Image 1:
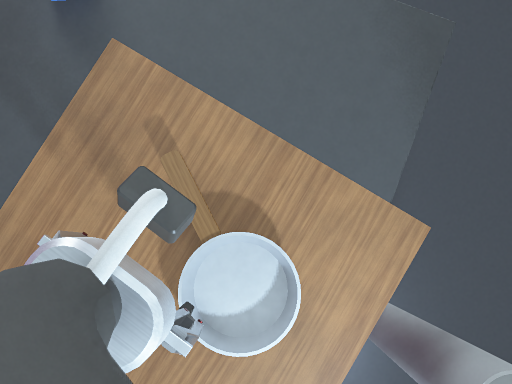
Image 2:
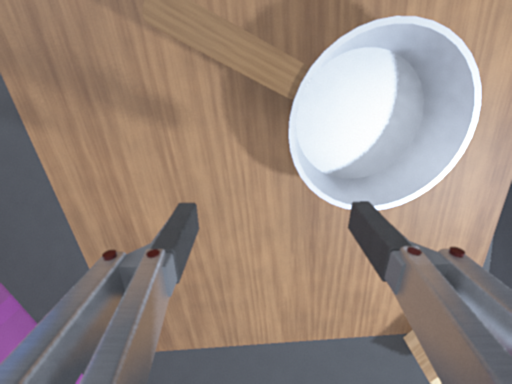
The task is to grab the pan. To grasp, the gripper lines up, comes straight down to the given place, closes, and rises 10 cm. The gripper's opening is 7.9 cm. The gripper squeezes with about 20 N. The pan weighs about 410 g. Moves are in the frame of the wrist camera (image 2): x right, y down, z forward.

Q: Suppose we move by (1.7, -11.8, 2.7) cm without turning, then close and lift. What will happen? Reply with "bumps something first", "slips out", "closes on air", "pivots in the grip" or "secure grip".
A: bumps something first

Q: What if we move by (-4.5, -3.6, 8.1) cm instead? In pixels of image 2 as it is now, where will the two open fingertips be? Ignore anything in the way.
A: (167, 164) and (260, 163)

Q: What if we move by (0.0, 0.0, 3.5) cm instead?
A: (210, 211) and (329, 210)
